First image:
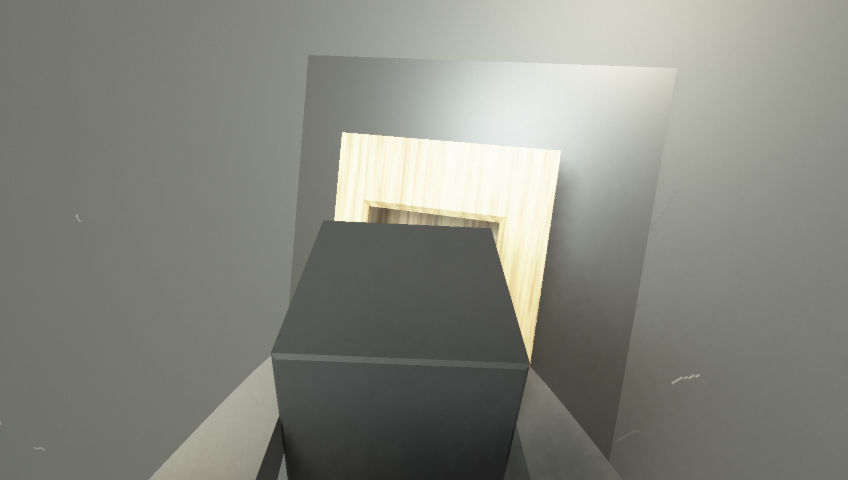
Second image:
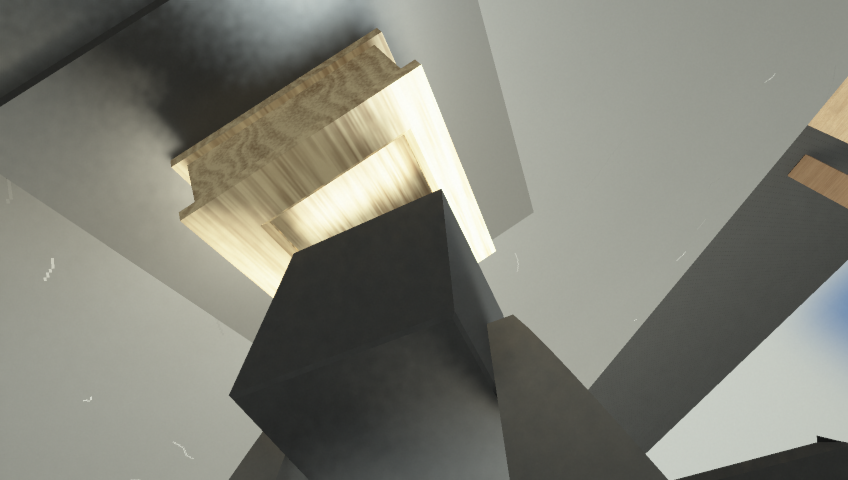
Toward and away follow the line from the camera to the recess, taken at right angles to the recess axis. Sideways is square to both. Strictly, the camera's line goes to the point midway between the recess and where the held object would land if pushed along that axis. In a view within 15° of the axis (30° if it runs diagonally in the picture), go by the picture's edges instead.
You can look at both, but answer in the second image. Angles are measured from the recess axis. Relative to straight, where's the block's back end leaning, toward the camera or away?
It's leaning toward the camera.
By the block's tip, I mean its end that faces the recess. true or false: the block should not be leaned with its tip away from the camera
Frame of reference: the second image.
true
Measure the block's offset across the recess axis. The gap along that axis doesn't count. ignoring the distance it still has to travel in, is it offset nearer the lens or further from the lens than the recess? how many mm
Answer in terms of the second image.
further from the lens, 1.2 mm
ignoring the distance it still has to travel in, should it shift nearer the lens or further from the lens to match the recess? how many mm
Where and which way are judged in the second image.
nearer the lens, 1.2 mm
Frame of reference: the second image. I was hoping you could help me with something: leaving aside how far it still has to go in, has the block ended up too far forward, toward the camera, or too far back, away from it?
back
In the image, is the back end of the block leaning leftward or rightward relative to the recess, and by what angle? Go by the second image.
Leftward, 19°
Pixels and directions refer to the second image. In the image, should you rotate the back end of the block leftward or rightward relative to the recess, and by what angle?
Rightward, 19°
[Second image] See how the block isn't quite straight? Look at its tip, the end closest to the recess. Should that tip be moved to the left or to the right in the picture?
Left
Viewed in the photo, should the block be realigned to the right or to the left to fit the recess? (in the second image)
Right
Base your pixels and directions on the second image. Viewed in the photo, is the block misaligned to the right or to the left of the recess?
Left
